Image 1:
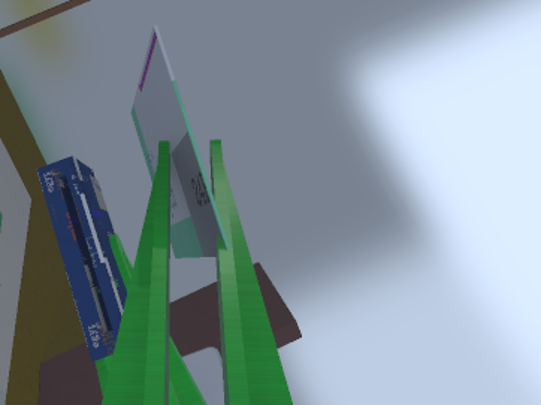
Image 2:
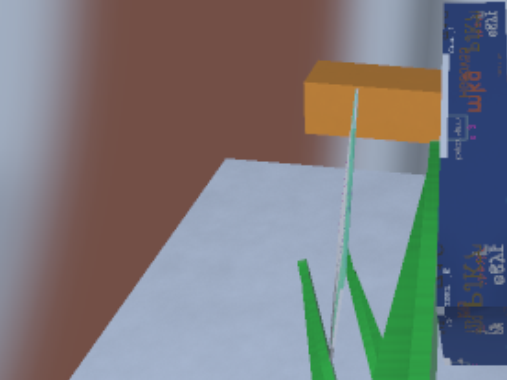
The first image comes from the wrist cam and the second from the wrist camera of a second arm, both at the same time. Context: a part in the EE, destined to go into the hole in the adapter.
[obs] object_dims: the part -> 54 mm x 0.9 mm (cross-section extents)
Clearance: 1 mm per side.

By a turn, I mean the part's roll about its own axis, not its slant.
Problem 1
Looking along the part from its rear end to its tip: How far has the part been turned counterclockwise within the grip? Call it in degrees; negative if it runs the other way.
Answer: 17
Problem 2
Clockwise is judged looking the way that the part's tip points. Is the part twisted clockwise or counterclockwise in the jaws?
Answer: counterclockwise
